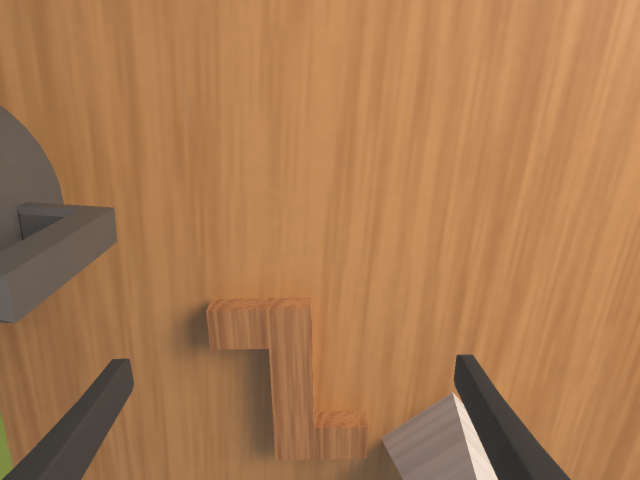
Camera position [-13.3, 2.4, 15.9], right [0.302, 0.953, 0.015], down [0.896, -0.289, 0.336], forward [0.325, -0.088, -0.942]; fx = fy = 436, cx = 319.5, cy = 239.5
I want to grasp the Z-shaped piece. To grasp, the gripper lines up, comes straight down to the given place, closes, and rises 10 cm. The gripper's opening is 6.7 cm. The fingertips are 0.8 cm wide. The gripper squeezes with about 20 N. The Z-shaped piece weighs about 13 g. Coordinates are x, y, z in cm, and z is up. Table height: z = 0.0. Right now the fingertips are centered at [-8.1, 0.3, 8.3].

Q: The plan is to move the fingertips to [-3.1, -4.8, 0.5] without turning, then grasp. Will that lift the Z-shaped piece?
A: No.

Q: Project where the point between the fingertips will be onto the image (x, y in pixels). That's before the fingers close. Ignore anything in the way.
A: [226, 380]

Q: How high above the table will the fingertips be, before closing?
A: 0.5 cm

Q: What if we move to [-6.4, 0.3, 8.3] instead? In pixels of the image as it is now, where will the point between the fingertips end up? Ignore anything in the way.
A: [322, 431]

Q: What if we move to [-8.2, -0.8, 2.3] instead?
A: [272, 267]
